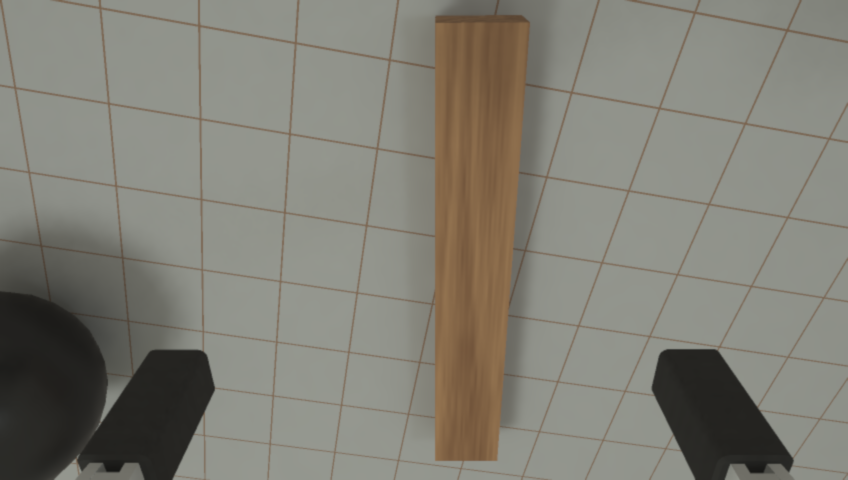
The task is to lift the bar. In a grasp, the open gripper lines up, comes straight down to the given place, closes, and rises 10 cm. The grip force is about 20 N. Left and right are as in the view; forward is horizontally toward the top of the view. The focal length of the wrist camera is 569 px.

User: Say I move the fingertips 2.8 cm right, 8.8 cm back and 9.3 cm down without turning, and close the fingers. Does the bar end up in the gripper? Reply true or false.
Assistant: true

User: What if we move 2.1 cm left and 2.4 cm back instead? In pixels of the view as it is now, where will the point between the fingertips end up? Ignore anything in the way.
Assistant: [324, 466]

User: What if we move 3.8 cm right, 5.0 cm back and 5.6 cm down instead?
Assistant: [558, 376]
